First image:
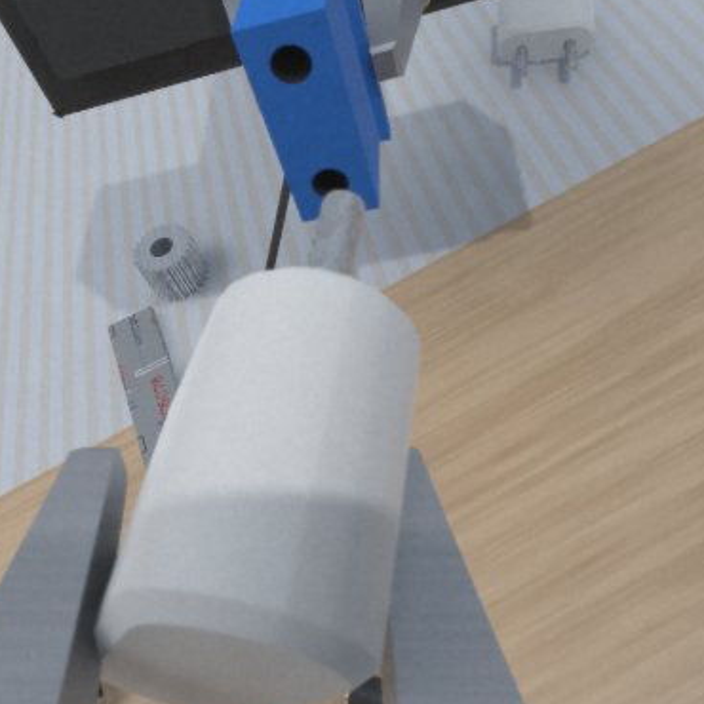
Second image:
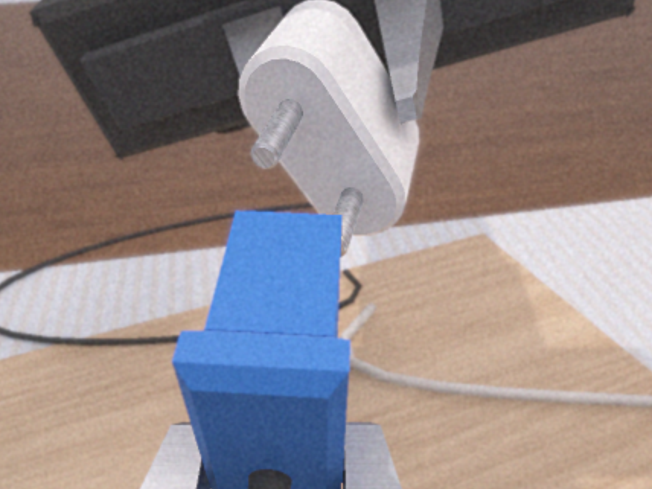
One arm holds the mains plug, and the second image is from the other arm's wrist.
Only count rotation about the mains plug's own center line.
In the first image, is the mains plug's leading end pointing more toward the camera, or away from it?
Away

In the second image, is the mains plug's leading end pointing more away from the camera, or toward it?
Toward

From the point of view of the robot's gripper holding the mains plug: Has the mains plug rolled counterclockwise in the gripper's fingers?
No
